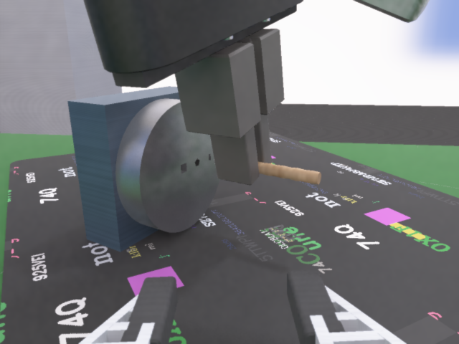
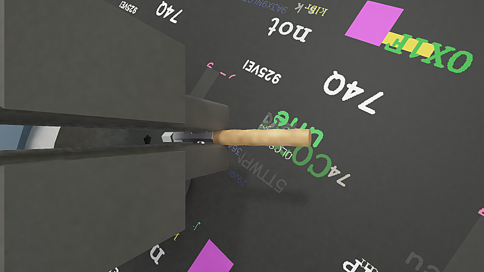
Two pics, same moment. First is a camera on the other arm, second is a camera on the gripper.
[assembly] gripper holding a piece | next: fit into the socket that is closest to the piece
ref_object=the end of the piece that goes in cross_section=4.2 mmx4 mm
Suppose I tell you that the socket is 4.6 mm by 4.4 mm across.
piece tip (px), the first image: (216, 160)
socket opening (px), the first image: (197, 162)
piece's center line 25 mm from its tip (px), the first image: (255, 167)
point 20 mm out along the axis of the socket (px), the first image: (226, 168)
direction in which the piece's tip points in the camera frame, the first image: [-0.85, -0.16, 0.50]
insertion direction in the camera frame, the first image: [-0.85, -0.16, 0.50]
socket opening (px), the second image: (147, 140)
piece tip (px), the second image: (164, 137)
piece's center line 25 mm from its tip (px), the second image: (215, 137)
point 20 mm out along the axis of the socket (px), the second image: (183, 140)
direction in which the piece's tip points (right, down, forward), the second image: [-0.92, 0.00, 0.40]
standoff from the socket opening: 12.9 mm
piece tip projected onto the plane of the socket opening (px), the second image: (142, 137)
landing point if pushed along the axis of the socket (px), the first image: (197, 156)
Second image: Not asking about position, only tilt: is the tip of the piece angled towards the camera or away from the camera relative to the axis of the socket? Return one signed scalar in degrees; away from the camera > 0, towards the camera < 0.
0
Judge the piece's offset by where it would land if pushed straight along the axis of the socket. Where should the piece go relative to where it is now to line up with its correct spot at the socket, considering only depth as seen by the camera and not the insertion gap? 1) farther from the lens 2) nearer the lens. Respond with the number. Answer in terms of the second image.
1
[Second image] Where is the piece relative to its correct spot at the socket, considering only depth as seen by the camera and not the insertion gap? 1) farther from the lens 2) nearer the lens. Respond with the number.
2
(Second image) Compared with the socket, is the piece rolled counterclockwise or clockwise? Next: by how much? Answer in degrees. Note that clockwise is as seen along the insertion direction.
Can't tell exactly from this view: probably between 6 degrees clockwise and 27 degrees counterclockwise. I'd look again from closer, or from another side.
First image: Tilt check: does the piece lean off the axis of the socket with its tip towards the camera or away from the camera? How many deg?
0 degrees
